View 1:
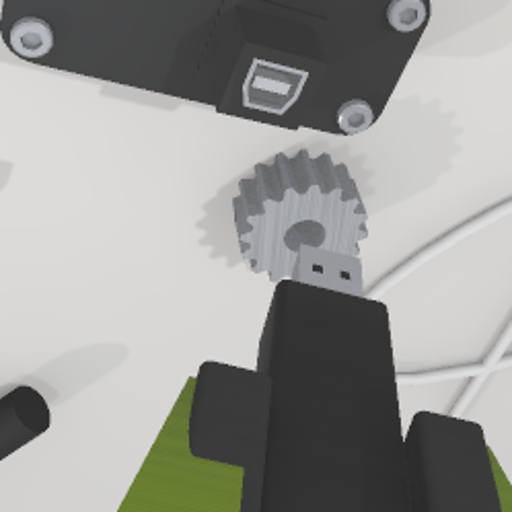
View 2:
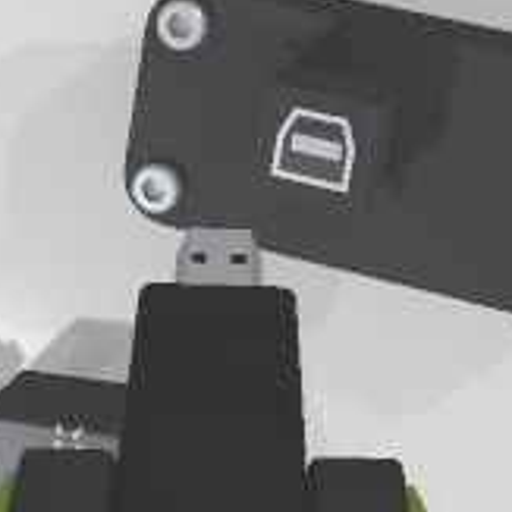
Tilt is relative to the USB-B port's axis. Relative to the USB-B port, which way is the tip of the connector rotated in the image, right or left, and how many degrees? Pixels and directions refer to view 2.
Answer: Left, 14.7 degrees
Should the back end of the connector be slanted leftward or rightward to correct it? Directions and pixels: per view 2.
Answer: It should be slanted leftward.
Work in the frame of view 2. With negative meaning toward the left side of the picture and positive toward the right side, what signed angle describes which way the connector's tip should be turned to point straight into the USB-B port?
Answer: +14.7°
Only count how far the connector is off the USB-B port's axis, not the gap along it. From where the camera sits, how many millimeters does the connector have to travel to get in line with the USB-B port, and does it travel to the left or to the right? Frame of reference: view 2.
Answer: 0.7 mm, to the left
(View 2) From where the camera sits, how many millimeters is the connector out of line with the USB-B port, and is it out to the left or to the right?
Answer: 0.7 mm, to the right
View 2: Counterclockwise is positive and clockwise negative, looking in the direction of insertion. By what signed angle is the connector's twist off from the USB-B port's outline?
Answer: +6.0°
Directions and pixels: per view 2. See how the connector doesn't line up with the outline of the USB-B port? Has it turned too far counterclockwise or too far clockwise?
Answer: counterclockwise
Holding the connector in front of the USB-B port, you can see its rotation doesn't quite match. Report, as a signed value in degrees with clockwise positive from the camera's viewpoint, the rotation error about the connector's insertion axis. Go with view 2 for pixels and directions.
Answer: -6.0 degrees
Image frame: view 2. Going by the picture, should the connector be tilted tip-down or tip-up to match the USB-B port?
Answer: tip-down
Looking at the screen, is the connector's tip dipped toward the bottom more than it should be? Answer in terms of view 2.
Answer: No
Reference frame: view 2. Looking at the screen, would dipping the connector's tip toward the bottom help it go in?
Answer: Yes
